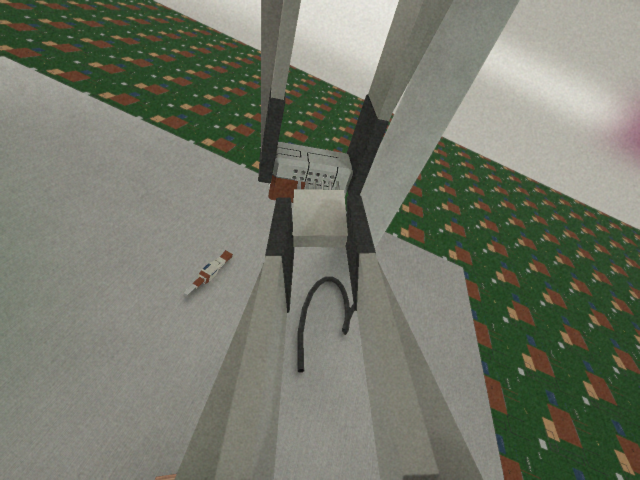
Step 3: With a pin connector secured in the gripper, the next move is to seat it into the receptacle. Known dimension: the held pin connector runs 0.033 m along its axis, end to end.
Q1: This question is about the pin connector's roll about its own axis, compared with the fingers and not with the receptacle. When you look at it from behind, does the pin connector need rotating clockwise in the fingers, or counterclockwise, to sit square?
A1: counterclockwise

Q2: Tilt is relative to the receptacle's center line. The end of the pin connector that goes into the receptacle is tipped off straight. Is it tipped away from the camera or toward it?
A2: toward

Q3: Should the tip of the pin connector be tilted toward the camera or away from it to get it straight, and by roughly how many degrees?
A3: Away from the camera, 8.3°

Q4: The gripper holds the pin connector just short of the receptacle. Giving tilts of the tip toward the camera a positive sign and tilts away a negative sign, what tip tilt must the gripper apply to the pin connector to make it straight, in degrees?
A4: -8.3°

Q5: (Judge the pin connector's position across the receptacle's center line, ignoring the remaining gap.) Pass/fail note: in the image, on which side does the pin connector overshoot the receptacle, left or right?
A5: Right

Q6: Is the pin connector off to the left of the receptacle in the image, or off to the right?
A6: It's off to the right.

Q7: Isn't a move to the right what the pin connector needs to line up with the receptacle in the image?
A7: No

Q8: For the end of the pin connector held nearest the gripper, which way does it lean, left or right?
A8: left

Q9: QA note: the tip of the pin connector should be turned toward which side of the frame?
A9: Left

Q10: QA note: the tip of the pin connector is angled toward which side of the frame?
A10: Right

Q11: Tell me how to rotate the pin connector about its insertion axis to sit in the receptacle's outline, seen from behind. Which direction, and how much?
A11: Clockwise, 11.4 degrees

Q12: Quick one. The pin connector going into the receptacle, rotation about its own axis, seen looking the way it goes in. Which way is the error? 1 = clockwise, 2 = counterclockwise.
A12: 2

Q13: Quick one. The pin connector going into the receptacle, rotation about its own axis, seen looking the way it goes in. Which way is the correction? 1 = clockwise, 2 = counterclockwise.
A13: 1
